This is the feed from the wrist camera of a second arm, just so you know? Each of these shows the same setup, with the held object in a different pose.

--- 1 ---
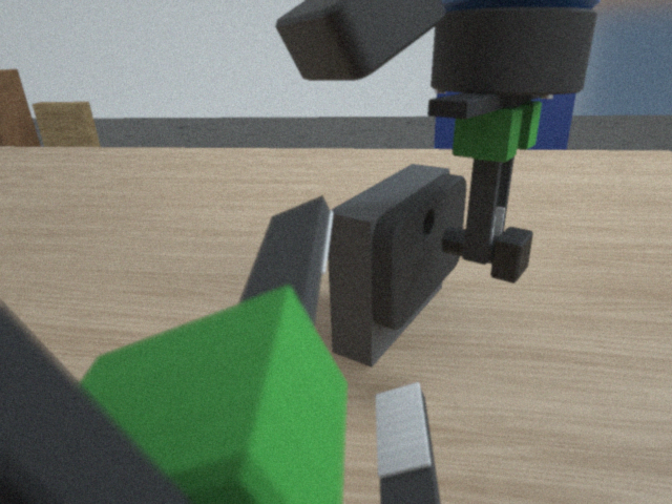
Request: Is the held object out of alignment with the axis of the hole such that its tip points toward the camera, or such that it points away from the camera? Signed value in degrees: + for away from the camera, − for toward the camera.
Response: +3

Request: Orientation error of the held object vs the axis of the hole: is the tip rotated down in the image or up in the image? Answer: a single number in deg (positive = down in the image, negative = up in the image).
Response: -1
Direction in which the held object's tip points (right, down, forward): [-0.81, -0.23, 0.54]

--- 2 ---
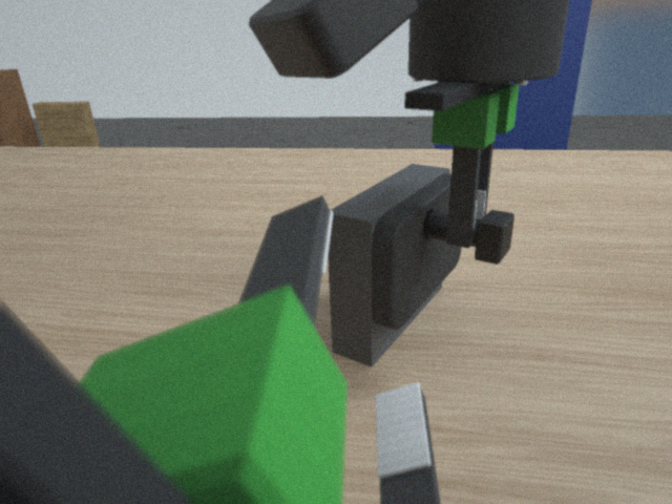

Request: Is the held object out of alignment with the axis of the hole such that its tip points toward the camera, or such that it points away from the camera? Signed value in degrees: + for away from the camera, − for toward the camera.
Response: 0

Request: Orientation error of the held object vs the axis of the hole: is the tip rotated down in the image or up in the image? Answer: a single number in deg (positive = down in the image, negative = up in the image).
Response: 0
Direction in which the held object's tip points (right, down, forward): [-0.84, -0.21, 0.51]
